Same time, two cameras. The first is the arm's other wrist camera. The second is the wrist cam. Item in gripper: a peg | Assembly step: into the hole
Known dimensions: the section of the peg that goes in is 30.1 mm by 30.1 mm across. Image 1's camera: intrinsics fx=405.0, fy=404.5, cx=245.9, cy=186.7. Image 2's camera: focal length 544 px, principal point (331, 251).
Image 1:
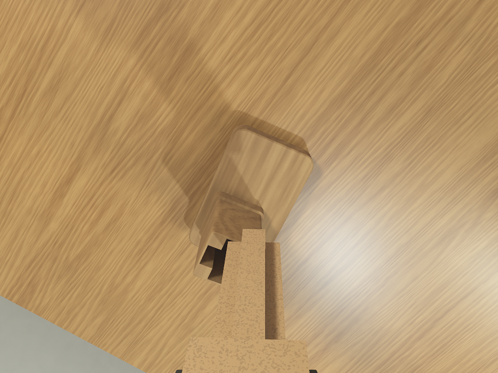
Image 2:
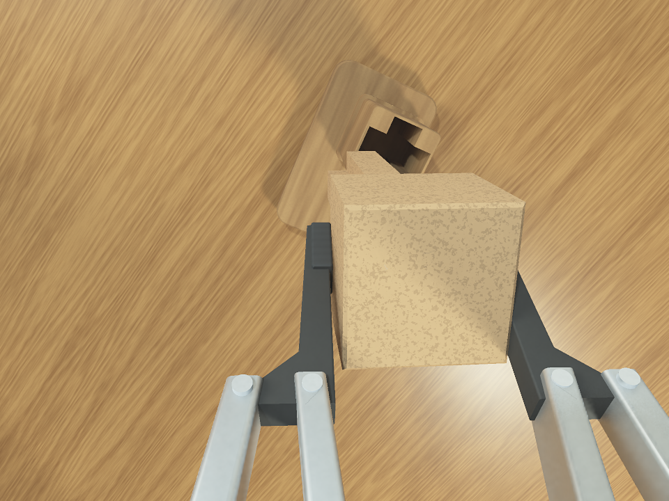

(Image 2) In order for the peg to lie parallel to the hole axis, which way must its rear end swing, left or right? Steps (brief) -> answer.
Tip at (359, 183)
50 mm back along its center line: (377, 209)
If it were straight, that would be at (372, 212)
The difference has a component of 4.7 px right
At about 2.64 px/mm, that's 4.7 / 2.64 = 1.8 mm
Its rear end leans asin(1.8 / 50) = 2° that way, so its tip points left
Answer: Left
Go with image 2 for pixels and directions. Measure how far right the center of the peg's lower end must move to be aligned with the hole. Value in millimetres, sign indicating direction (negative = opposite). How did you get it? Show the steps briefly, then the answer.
Tip at (359, 183), hole at (393, 154)
Gap along the axis ≈ 4.9 mm
Pushed straight in, it lands at (358, 181)
Its miss has a component of 34.0 px left
Scale that way ≈ 2.12 px/mm
Offset = 34.0 / 2.12 = 16.0 mm
Answer: 16.0
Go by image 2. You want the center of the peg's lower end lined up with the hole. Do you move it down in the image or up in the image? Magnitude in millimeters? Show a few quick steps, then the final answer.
Tip at (359, 183), hole at (393, 154)
Gap along the axis ≈ 4.9 mm
Pushed straight in, it lands at (358, 181)
Its miss has a component of 26.3 px down in the image
Scale that way ≈ 2.12 px/mm
Offset = 26.3 / 2.12 = 12.4 mm
Answer: 12.4 mm up
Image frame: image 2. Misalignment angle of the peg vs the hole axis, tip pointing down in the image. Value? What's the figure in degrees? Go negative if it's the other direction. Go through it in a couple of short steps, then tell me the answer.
Tip at (359, 183)
50 mm back along its center line: (377, 209)
If it were straight, that would be at (372, 212)
The difference has a component of 3.0 px up in the image
At about 2.56 px/mm, that's 3.0 / 2.56 = 1.2 mm
Its rear end leans asin(1.2 / 50) = 1° that way, so its tip points down in the image
Answer: 1
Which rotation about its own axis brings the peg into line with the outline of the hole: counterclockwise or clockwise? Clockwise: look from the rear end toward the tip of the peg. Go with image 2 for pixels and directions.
Clockwise
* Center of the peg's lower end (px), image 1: (253, 250)
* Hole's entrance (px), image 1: (227, 263)
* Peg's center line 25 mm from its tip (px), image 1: (252, 276)
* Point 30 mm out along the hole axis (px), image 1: (224, 294)
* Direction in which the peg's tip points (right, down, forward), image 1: [0.04, -0.41, 0.91]
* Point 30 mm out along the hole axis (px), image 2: (404, 166)
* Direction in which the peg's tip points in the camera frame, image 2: [-0.08, -0.32, 0.95]
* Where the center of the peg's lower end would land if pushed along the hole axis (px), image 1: (253, 245)
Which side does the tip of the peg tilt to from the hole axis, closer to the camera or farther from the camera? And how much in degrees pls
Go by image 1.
1° closer
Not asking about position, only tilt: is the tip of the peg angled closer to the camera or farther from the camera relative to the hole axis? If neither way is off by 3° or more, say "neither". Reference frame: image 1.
neither
